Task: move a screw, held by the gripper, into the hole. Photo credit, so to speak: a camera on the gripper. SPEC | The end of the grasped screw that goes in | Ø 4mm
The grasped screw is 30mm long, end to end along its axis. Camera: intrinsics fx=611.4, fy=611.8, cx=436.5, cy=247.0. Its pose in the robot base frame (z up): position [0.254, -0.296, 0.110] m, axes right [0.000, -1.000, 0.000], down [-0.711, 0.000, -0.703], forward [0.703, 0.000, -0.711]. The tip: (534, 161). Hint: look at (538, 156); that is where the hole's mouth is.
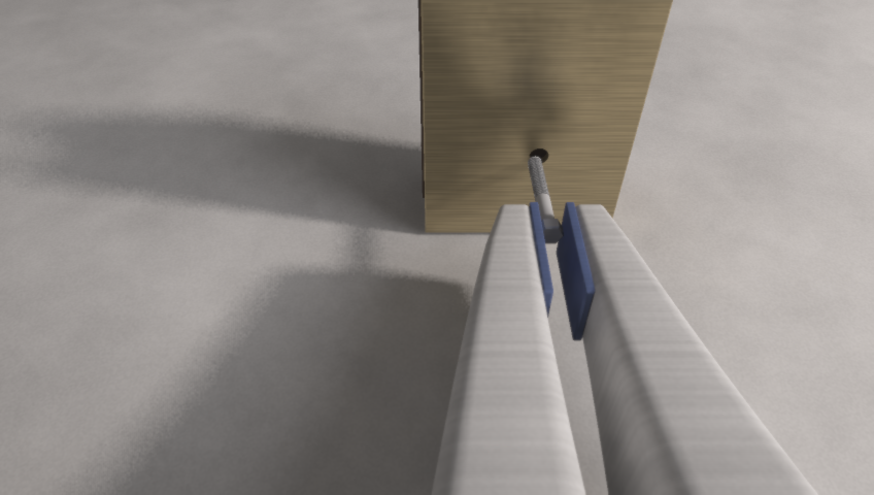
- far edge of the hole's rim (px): (540, 163)
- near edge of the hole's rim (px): (537, 148)
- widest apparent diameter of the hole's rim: 20 px
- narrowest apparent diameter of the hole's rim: 15 px
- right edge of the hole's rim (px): (548, 154)
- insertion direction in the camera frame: [0.00, -0.71, 0.70]

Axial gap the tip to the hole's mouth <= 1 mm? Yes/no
yes
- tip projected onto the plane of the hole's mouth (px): (534, 161)

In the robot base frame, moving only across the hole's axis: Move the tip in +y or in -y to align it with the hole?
-y

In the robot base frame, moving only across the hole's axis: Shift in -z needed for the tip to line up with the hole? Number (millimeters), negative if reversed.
-1.7

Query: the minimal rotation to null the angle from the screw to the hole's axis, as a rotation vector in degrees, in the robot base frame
[0, 1, -2]

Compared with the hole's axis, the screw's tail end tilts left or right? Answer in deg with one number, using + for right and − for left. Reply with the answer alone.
1

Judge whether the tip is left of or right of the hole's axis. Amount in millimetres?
left, 1.5 mm

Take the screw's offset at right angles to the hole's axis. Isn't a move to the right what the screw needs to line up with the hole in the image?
Yes

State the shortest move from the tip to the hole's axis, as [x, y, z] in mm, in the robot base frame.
[0.0, -1.1, 1.7]

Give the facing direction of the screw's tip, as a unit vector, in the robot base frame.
[1.00, 0.03, 0.02]

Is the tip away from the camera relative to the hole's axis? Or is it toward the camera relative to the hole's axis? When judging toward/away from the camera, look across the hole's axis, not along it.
away

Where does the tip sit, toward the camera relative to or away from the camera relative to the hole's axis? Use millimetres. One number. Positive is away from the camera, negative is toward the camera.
1.3

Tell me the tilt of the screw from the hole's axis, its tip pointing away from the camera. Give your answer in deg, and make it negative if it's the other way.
-2

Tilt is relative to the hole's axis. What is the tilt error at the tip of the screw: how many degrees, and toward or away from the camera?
2° toward the camera
